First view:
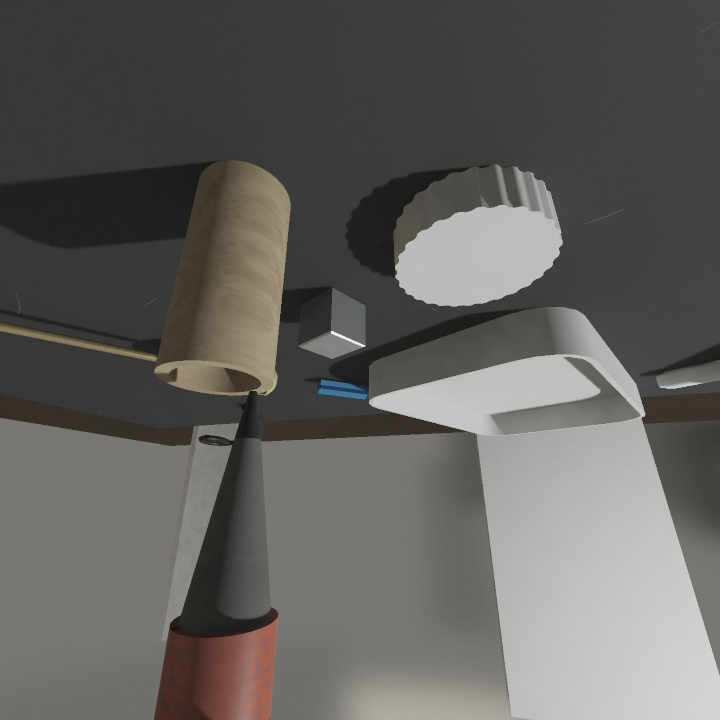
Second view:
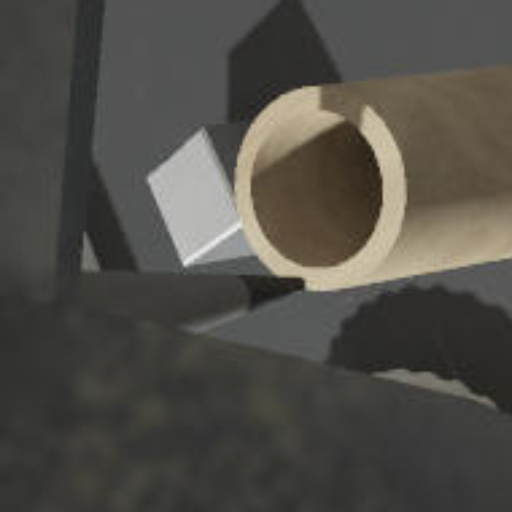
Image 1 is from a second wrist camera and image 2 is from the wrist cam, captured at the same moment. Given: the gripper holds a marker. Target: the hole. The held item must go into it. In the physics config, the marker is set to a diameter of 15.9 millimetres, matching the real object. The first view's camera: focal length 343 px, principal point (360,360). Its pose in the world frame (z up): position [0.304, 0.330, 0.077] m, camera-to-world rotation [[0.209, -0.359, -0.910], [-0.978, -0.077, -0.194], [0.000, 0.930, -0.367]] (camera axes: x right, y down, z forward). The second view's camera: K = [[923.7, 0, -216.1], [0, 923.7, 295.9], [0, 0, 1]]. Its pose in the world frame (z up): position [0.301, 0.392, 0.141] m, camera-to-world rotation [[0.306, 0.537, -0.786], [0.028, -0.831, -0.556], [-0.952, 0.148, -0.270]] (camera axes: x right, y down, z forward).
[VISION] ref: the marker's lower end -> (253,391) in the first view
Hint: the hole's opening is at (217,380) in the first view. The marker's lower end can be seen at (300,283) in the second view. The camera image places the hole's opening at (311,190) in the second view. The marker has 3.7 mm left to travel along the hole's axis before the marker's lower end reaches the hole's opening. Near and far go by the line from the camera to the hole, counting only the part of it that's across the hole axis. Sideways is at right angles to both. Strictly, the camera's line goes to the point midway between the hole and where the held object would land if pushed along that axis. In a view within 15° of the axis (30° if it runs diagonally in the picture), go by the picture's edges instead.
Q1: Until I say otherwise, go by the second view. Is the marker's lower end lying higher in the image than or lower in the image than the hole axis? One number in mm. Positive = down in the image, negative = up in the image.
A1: +10
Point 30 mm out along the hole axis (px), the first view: (191,540)
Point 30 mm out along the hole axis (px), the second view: (82,223)
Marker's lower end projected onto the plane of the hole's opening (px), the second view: (326,279)
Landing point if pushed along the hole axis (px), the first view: (255,373)
